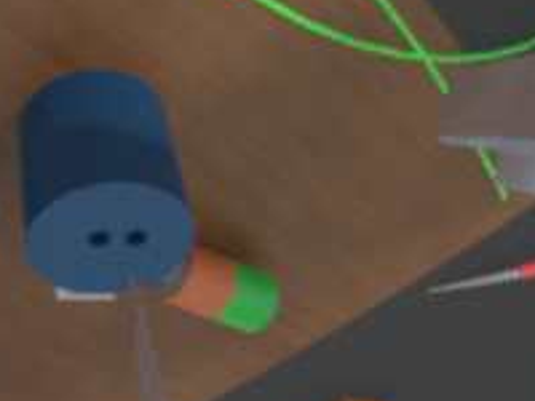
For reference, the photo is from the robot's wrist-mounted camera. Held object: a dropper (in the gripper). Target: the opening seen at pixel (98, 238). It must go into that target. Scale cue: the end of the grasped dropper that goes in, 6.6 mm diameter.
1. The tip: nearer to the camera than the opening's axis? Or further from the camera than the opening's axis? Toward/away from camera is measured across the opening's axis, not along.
Nearer
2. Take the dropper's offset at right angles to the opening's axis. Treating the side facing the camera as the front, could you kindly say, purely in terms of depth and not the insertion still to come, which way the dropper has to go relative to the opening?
Toward the back
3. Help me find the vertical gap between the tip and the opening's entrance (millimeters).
42.5
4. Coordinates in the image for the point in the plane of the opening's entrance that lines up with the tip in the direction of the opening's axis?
(111, 154)
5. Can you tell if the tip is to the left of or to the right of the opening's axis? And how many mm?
7.3 mm right
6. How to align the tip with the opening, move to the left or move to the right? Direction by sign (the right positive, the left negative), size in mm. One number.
-7.3
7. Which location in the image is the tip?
(133, 278)
